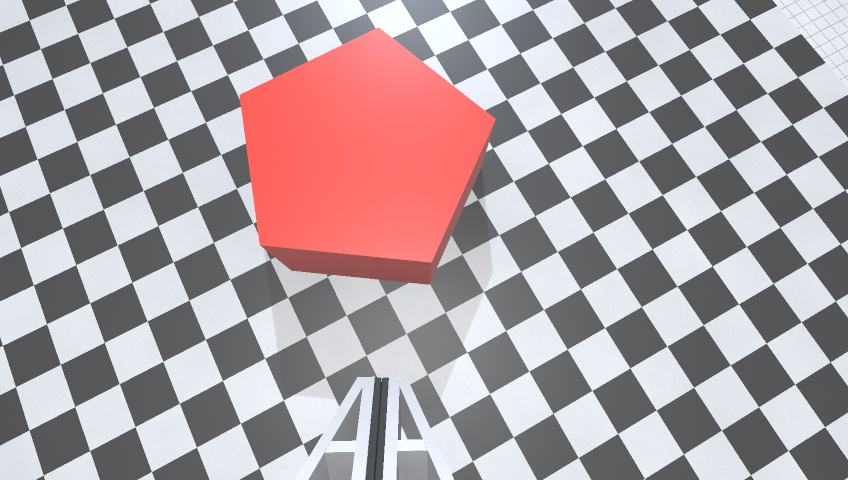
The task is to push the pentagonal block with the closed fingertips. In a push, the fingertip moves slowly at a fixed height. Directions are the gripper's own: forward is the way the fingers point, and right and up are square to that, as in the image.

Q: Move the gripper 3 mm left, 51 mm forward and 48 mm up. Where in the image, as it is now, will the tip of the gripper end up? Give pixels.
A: (375, 151)

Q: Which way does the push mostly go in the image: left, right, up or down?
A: up

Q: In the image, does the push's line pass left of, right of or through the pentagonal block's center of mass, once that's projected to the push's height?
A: Right of it

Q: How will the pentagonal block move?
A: It slides, and turns counterclockwise by about 10° (seen from above).
